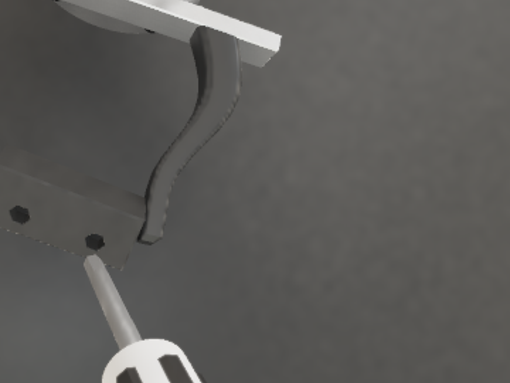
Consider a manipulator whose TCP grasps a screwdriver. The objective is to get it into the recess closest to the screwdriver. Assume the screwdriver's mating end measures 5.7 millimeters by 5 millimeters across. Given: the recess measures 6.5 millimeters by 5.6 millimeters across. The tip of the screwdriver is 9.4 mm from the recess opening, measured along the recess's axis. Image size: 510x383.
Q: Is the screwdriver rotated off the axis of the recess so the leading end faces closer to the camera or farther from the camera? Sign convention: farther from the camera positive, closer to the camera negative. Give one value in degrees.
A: 8.9
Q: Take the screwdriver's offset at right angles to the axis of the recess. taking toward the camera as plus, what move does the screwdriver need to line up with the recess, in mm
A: +1.5 mm
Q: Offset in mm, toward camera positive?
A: -1.5 mm
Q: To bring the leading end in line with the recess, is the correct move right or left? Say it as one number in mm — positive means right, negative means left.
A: -0.6
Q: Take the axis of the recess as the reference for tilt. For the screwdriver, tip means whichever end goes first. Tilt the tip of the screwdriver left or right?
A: Right
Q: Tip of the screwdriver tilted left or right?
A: Left
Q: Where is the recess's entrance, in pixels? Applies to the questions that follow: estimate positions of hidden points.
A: x=94, y=242
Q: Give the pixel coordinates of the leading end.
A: x=92, y=262
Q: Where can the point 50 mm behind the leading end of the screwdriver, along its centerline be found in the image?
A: x=136, y=357
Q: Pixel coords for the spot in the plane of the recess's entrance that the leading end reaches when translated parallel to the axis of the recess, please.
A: x=95, y=246
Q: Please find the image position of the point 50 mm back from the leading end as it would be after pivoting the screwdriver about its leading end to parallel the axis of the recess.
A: x=69, y=376
